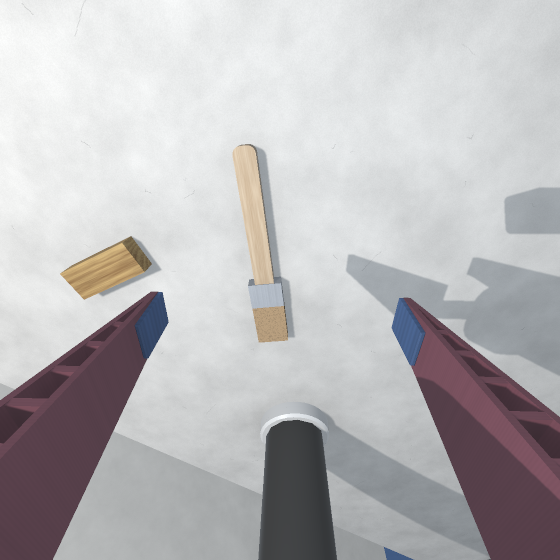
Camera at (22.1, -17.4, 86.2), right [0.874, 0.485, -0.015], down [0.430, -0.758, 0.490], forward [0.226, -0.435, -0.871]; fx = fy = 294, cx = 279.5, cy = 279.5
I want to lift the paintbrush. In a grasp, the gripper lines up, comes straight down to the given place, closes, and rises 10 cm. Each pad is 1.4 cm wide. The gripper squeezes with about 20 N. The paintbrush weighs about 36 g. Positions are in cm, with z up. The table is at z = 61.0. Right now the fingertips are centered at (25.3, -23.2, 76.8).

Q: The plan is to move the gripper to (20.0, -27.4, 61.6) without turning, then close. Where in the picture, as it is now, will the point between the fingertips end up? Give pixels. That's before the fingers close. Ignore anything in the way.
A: (205, 216)

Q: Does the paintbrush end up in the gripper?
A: No.

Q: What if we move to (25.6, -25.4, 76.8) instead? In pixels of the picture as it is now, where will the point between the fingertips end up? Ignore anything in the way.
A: (262, 349)

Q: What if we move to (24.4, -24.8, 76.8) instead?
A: (242, 328)

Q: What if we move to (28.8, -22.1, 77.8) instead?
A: (378, 341)

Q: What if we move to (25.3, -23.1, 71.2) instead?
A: (282, 249)

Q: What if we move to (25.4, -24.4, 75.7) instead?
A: (270, 315)

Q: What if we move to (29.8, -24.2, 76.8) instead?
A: (360, 368)

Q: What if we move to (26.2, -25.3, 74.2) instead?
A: (277, 318)

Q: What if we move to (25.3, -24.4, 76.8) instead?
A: (266, 330)
